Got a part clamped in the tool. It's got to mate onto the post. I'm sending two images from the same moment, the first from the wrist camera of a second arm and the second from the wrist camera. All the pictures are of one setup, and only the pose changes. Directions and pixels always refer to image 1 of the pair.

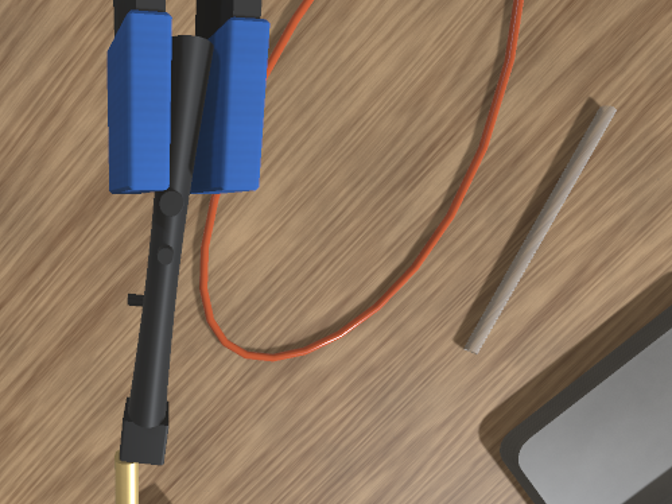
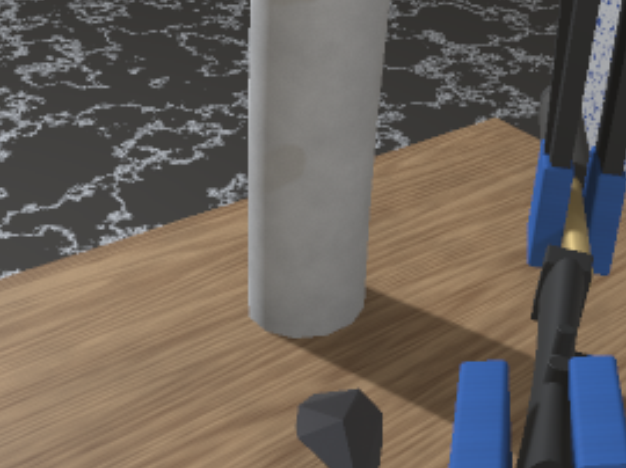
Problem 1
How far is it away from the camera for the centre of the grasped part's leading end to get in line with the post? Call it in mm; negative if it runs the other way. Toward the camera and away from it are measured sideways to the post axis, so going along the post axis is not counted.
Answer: +0.8
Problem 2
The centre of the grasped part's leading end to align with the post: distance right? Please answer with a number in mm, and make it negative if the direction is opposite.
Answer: -3.4
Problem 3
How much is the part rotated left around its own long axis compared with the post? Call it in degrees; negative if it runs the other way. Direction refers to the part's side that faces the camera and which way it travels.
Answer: +4
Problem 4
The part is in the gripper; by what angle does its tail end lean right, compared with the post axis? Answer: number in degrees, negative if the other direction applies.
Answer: +6
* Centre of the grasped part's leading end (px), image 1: (142, 449)

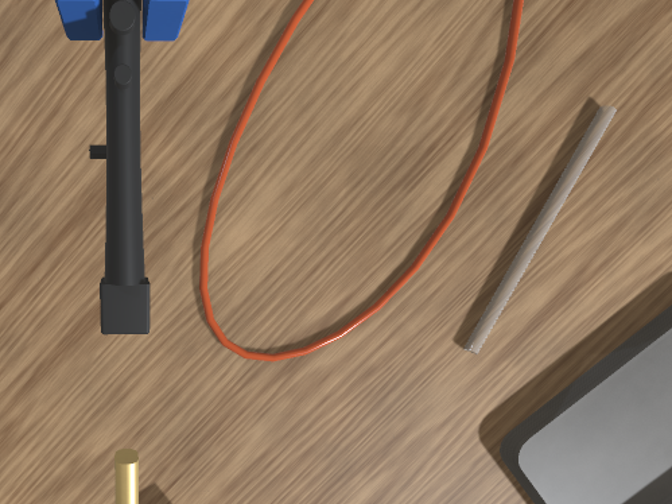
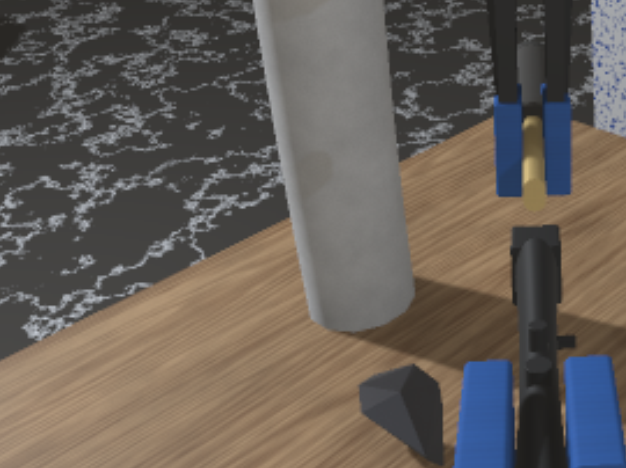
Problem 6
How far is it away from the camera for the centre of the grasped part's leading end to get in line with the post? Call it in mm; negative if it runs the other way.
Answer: 0.0
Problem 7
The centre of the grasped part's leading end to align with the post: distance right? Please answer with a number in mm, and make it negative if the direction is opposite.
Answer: 0.0
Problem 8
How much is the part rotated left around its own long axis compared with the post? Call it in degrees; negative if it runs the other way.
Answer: 0
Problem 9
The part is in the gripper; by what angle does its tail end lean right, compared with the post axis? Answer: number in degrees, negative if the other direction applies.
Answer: 0
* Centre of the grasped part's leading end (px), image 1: (125, 328)

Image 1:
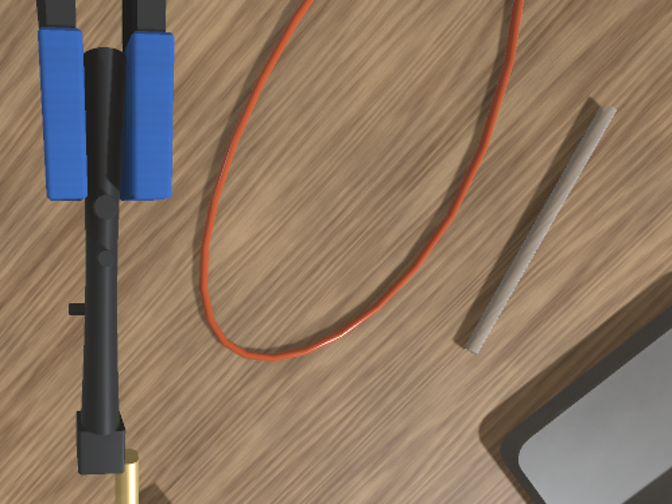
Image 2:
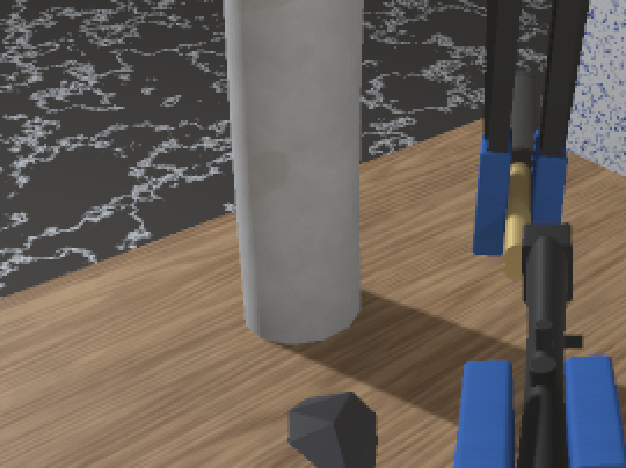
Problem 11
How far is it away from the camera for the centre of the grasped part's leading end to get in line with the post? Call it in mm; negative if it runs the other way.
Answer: +3.1
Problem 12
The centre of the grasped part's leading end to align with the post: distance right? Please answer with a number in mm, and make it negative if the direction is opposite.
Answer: +5.7
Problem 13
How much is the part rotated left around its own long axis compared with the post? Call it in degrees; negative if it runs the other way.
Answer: -7
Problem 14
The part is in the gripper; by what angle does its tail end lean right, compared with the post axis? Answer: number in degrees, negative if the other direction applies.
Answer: +2
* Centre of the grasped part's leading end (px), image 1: (99, 461)
